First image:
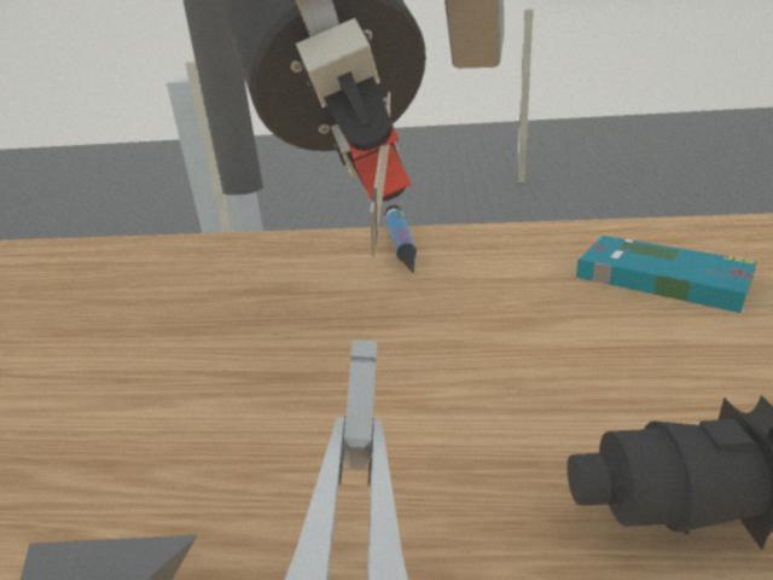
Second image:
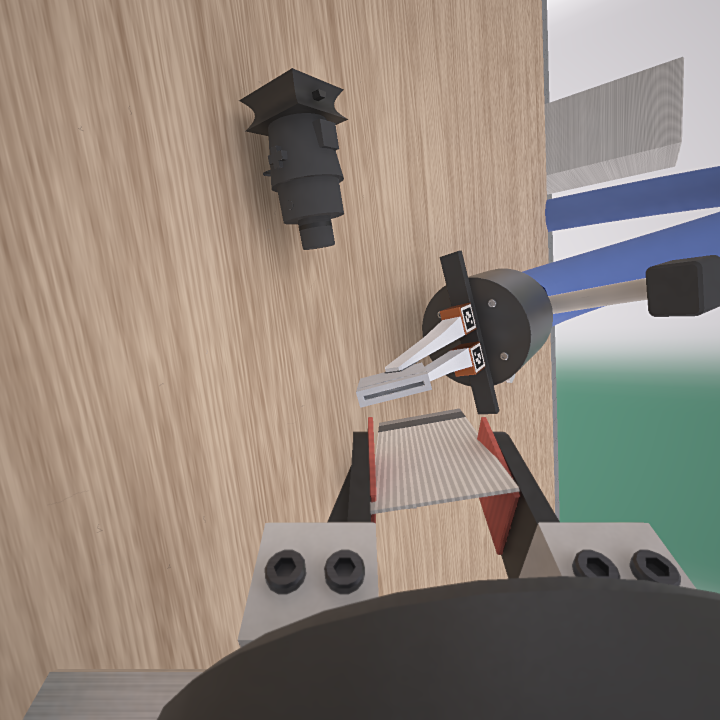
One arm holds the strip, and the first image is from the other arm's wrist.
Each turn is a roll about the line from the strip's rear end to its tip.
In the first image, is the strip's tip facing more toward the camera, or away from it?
toward

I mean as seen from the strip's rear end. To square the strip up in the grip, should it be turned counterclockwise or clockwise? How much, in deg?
clockwise, 12 degrees

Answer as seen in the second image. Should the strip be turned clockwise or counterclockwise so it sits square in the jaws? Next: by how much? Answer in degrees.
clockwise, 12 degrees
